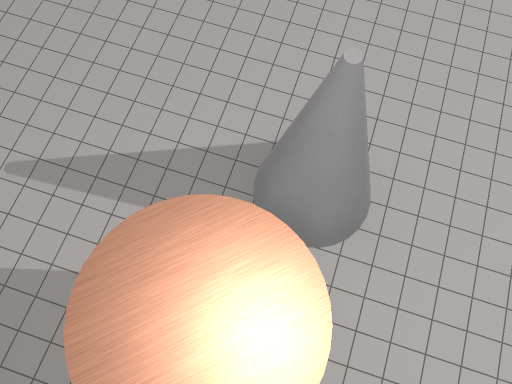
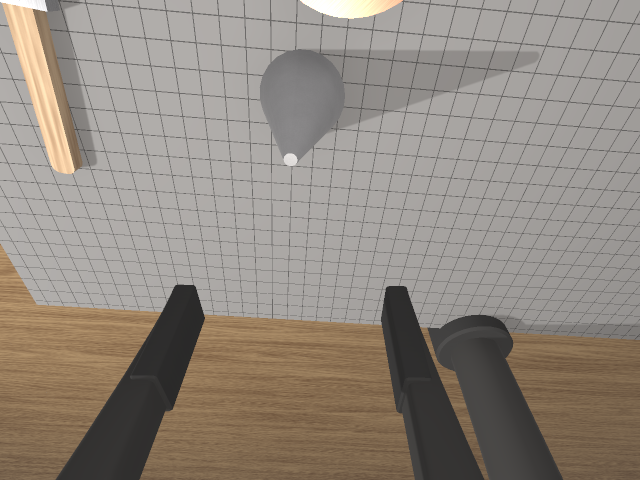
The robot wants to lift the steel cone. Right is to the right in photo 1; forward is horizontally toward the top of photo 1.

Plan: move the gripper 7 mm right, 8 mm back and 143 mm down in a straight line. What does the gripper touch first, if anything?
Nothing
